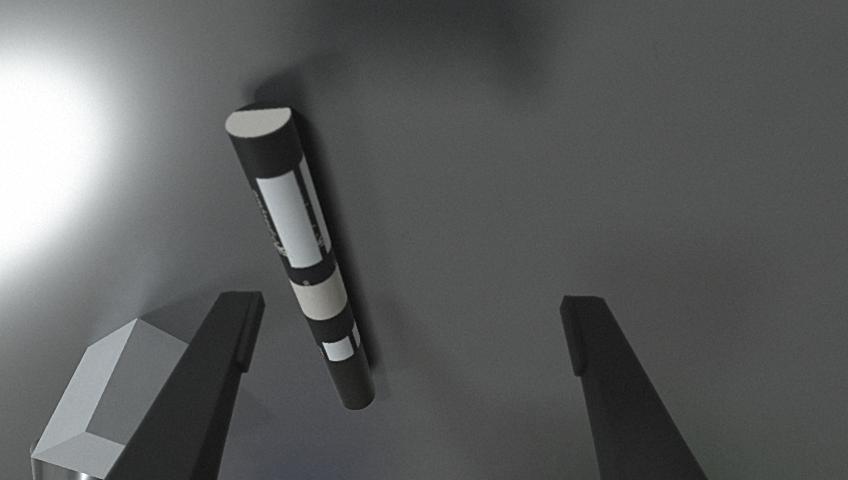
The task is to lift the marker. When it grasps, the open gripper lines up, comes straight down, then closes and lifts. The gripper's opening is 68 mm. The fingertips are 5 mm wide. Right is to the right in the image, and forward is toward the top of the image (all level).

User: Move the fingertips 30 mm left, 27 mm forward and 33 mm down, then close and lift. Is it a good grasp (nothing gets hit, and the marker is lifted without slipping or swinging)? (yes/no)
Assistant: no

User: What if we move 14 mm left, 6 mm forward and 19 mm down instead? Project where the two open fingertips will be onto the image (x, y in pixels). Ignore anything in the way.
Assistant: [215, 219] and [494, 224]

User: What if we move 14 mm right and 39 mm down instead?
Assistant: [342, 187] and [584, 191]

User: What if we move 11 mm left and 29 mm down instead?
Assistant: [244, 209] and [498, 214]

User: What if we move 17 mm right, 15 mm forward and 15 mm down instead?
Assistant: [338, 203] and [637, 208]

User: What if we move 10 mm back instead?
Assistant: [273, 322] and [553, 326]

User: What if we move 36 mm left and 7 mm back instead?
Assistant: [118, 315] and [405, 319]
